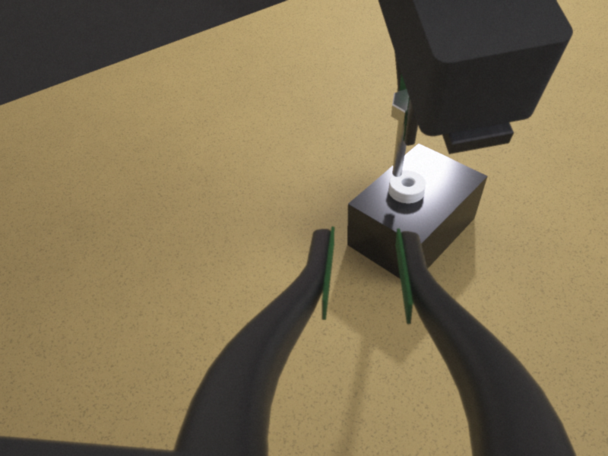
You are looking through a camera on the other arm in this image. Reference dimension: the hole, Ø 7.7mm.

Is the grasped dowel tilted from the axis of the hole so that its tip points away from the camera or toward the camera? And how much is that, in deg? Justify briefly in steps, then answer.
If it were straight, the grasped dowel would be seen about 49° from end-on
It's seen about 33° from end-on
Its upper end leans 49 - 33 = 16° toward the camera, so its tip points away from the camera
So: 16 degrees away
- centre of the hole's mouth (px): x=407, y=181
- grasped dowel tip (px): x=397, y=172
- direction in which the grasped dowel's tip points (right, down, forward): [0.11, 0.43, 0.90]
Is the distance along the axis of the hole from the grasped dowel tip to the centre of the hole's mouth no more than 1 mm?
no
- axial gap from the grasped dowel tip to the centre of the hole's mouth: 7.7 mm
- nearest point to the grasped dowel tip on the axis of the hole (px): x=409, y=171
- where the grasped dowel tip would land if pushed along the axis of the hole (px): x=396, y=182
